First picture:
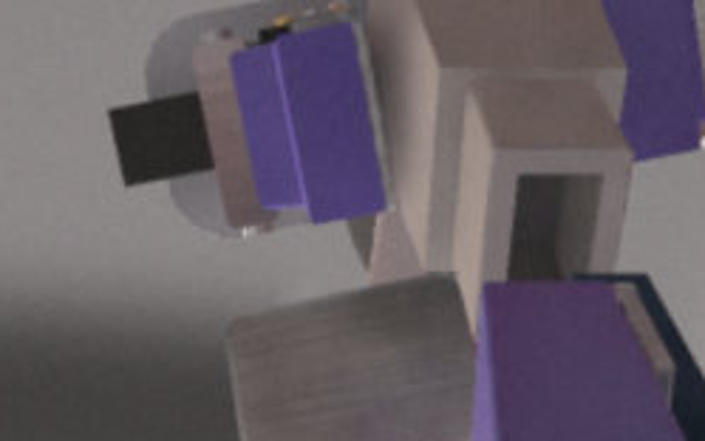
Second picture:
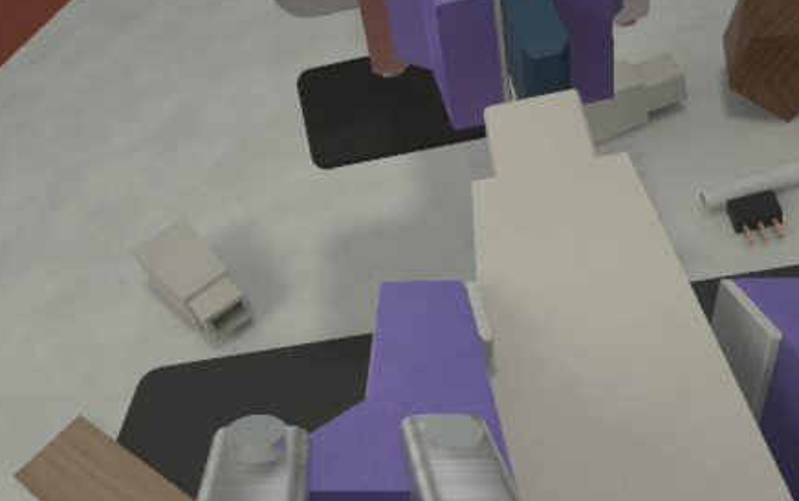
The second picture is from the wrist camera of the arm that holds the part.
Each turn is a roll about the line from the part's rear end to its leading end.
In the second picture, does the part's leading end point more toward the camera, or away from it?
away
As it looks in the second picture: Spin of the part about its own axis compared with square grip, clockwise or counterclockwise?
counterclockwise
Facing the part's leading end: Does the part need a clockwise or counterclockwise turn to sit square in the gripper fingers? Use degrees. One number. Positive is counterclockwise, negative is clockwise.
12.7
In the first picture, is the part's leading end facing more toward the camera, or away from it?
toward
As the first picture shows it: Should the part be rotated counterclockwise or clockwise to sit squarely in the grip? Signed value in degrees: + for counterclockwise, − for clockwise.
12.7
